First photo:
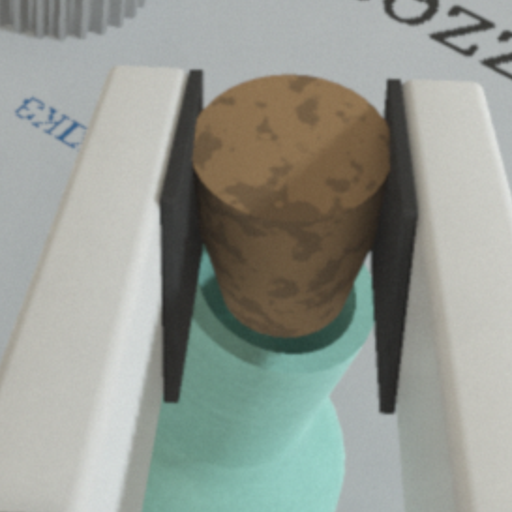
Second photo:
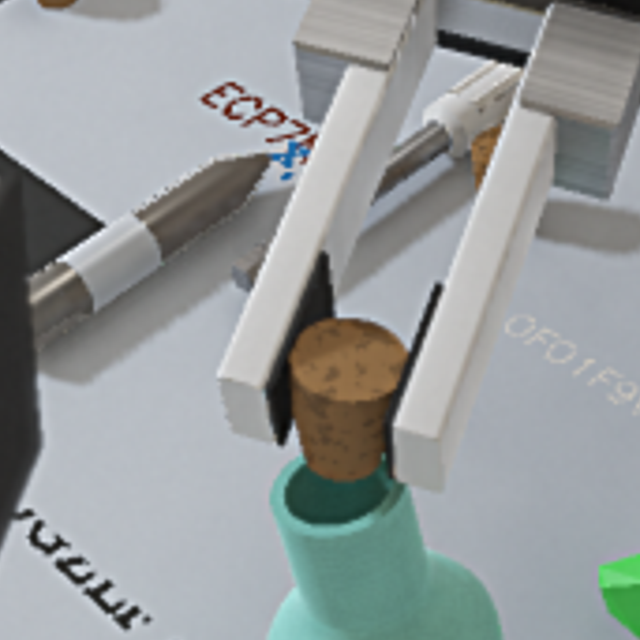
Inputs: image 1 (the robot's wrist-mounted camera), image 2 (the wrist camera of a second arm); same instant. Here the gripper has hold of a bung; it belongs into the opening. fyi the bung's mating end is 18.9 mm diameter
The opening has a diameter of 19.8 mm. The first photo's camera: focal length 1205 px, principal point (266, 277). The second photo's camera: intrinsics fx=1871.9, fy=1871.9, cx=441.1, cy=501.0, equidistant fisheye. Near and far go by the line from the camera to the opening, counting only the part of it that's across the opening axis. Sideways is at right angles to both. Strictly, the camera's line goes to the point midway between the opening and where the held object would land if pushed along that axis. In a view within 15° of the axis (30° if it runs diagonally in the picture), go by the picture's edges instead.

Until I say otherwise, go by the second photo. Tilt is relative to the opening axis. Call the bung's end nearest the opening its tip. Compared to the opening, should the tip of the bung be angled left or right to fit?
Right.
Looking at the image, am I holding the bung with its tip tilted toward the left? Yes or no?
Yes
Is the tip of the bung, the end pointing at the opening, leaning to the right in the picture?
No
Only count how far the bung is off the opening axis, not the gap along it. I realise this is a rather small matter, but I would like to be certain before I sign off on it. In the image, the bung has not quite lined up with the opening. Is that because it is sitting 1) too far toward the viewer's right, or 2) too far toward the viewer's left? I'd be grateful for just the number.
1
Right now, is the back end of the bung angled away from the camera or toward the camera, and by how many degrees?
Toward the camera, 9 degrees
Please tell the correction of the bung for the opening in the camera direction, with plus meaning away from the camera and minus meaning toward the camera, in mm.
-3 mm
